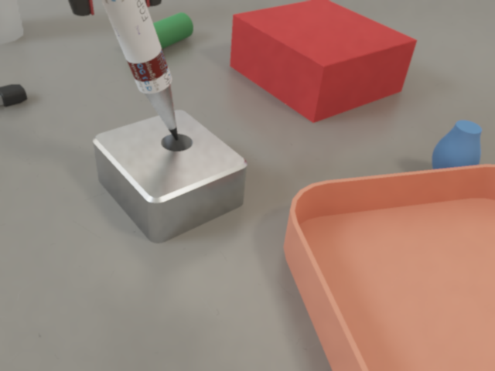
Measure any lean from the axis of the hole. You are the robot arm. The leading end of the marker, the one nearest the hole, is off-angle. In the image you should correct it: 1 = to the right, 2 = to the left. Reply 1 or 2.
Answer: 2
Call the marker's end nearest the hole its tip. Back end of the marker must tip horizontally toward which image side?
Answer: Right
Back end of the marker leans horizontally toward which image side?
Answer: Left
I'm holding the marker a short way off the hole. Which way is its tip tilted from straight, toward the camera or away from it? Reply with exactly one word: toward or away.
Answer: away
